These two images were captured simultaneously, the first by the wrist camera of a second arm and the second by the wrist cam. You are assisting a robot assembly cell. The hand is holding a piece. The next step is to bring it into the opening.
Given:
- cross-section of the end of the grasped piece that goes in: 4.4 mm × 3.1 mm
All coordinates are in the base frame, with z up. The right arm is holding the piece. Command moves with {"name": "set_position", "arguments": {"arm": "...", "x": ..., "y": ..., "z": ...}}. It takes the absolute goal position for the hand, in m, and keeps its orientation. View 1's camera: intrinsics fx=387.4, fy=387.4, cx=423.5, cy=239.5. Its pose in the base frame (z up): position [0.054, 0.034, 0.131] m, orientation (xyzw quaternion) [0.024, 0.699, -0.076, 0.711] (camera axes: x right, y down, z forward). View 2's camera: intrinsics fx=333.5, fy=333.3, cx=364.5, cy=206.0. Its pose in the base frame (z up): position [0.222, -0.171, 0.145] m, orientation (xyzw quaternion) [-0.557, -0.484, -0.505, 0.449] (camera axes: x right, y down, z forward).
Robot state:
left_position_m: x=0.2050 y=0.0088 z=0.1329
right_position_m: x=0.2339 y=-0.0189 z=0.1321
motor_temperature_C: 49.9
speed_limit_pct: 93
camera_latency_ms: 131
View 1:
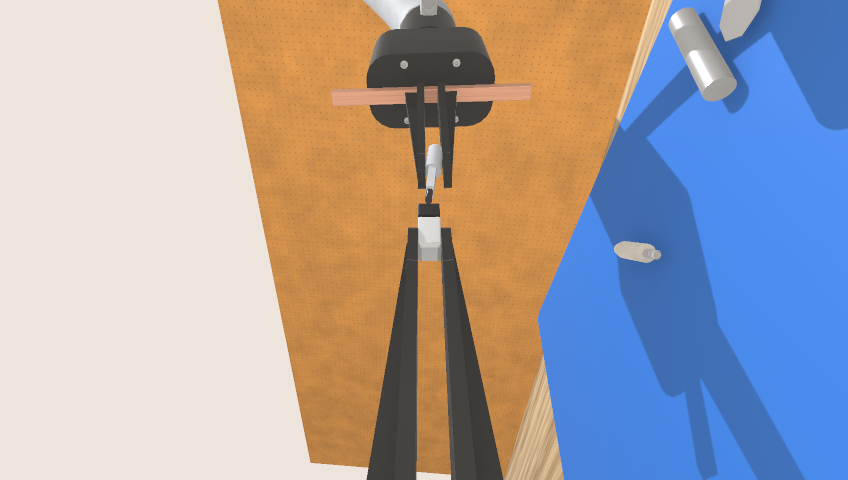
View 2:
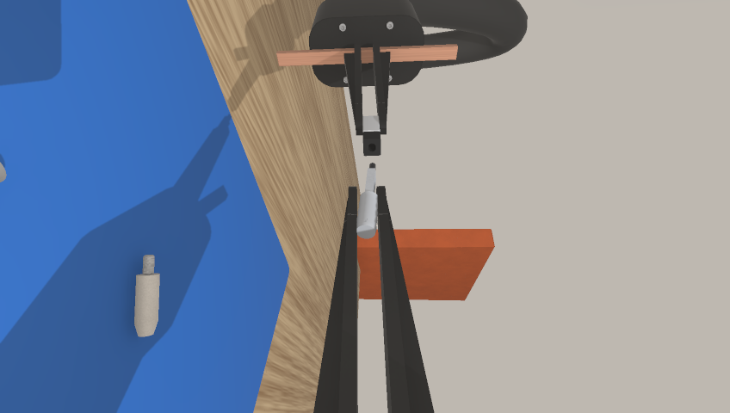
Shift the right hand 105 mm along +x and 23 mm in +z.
{"name": "set_position", "arguments": {"arm": "right", "x": 0.3389, "y": -0.0189, "z": 0.1551}}
